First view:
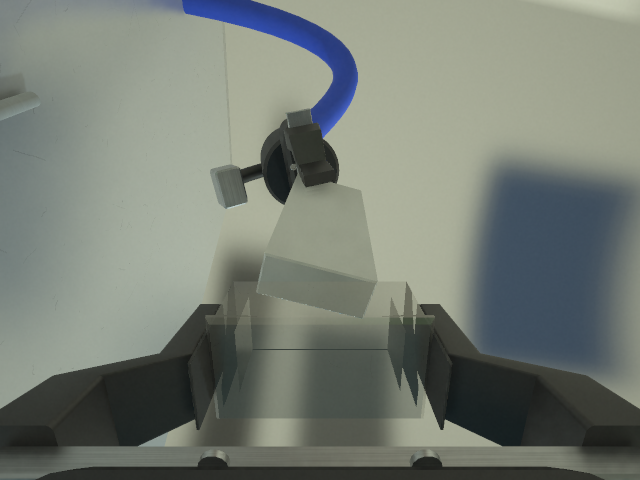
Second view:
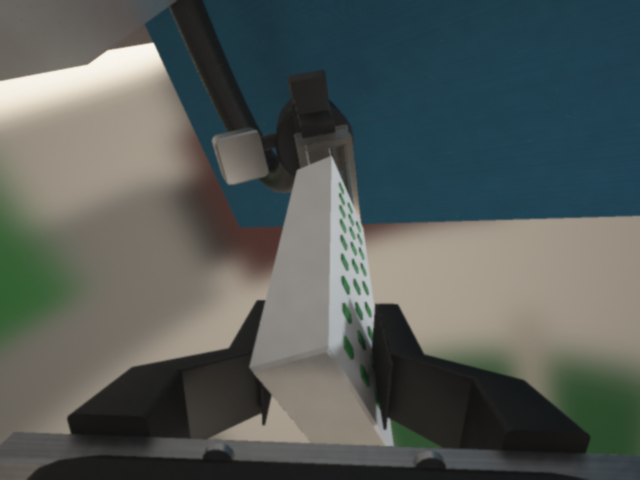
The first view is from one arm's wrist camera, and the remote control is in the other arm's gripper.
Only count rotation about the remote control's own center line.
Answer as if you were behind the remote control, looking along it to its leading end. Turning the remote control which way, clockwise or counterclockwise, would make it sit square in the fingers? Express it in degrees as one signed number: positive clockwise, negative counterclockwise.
24
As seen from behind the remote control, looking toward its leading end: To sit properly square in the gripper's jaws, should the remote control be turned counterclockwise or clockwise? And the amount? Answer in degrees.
clockwise, 24°
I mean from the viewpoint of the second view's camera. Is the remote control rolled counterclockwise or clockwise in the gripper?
counterclockwise
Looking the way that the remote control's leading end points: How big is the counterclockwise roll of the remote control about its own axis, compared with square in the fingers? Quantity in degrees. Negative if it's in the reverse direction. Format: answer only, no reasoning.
24
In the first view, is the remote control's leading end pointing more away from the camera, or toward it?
toward
